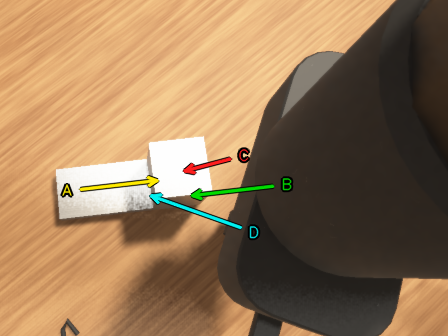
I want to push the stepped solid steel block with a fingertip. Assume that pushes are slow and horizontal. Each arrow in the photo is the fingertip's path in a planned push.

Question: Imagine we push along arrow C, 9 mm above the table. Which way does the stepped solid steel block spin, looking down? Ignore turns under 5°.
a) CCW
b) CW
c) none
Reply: c
